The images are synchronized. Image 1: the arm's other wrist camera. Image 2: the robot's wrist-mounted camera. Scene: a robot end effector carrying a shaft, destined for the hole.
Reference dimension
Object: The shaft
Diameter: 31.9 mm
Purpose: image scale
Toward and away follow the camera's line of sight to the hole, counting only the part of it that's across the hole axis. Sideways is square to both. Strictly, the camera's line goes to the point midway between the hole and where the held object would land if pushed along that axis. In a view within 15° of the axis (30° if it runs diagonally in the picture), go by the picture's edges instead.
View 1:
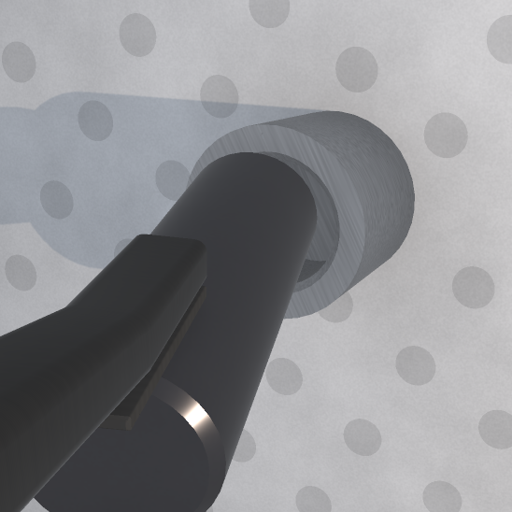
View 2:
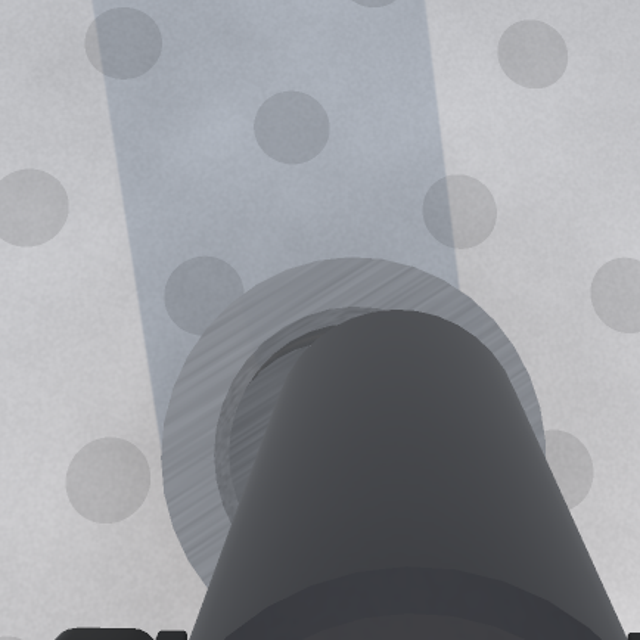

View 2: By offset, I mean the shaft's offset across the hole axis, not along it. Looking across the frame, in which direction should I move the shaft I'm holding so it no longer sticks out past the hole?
To the left.
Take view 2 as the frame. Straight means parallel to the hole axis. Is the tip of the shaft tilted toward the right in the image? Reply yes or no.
yes
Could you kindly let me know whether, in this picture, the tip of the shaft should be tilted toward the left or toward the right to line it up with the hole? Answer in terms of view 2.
The tip should be tilted toward the left.
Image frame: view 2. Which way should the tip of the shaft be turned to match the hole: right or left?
Left
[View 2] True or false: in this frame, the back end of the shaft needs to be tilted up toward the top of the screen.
True
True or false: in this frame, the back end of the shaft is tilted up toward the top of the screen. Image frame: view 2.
False
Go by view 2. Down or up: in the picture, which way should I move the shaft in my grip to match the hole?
down
